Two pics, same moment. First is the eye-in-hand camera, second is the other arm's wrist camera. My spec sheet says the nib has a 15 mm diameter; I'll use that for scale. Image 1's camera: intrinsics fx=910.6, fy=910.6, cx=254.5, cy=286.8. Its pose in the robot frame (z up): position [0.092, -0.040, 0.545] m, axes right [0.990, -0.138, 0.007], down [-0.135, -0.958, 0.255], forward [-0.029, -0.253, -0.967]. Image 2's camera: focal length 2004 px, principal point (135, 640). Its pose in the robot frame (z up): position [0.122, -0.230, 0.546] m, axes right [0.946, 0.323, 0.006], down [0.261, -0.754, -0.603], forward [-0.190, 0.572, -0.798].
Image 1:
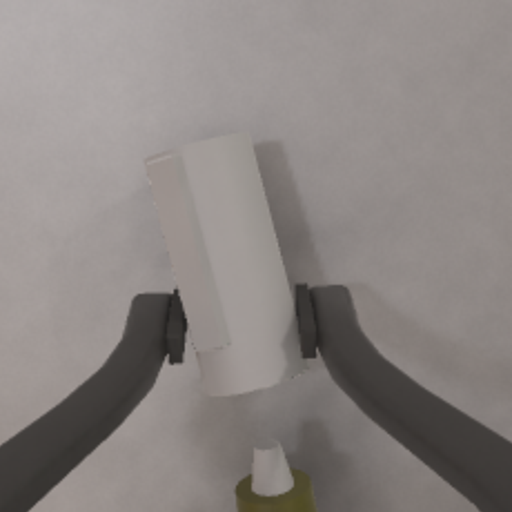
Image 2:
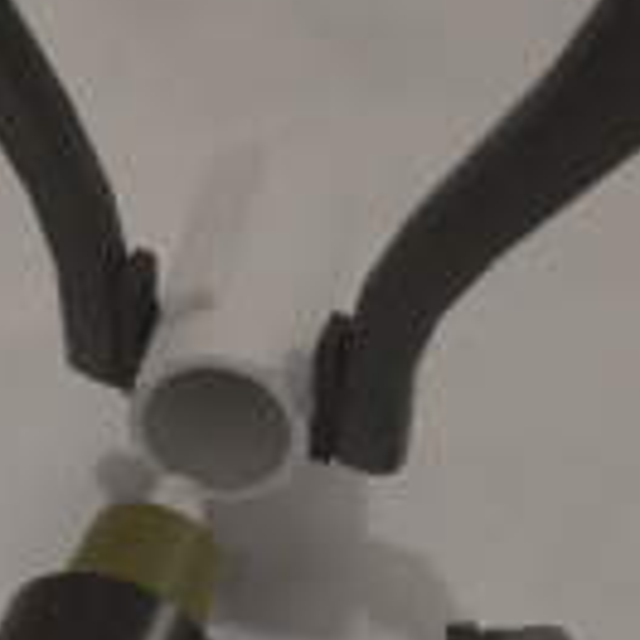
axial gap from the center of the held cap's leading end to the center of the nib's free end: 11.0 mm
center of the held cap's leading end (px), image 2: (215, 430)
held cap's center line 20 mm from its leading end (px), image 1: (228, 268)
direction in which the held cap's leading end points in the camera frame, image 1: [0.25, 0.96, 0.08]
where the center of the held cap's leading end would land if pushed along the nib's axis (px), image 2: (181, 508)
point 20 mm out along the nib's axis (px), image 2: (243, 353)
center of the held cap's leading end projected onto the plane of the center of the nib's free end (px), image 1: (266, 438)
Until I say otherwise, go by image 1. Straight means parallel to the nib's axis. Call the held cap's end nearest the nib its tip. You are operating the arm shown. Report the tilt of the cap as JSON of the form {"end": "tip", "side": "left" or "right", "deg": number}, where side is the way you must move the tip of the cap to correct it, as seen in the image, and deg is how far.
{"end": "tip", "side": "left", "deg": 6}
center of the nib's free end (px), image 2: (182, 491)
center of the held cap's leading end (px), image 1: (257, 380)
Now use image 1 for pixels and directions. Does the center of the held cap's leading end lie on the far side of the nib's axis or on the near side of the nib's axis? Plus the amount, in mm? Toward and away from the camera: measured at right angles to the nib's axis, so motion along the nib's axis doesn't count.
2.5 mm to the far side
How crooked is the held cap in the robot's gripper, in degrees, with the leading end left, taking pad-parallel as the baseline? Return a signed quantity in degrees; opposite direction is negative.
-12
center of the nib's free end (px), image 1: (266, 444)
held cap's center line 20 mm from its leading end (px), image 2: (247, 321)
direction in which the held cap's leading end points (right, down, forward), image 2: [-0.20, 0.67, -0.72]
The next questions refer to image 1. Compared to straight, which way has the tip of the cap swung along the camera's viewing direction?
Toward the camera
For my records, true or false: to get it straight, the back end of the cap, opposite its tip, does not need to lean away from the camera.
True
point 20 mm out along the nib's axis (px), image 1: (250, 335)
